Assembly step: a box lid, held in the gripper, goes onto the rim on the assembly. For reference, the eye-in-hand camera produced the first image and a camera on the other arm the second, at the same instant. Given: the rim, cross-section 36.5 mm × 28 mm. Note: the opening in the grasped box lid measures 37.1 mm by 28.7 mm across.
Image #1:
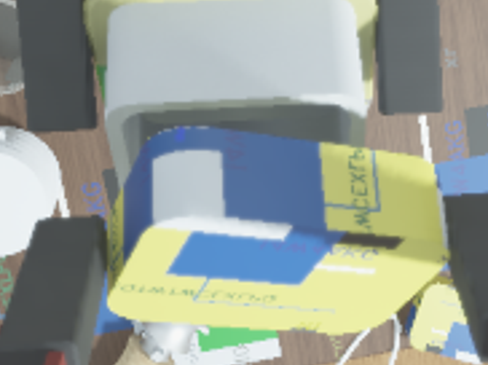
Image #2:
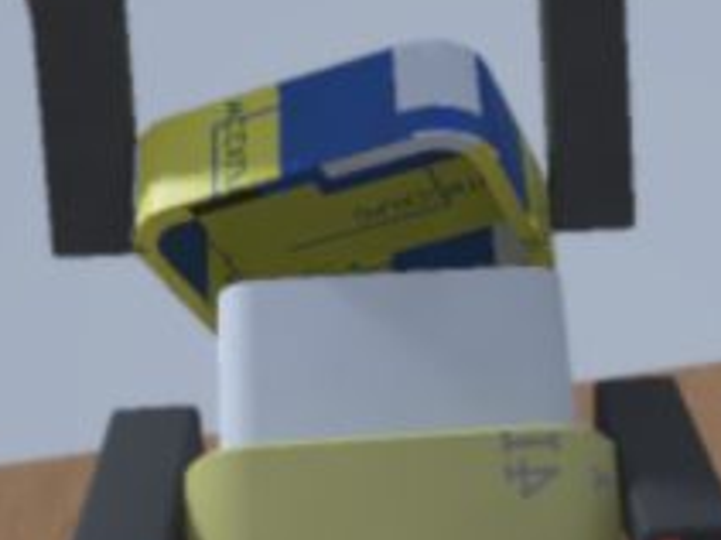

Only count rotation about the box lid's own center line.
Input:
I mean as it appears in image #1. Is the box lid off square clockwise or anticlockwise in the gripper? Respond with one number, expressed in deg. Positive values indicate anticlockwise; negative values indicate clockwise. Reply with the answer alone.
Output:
-20.7
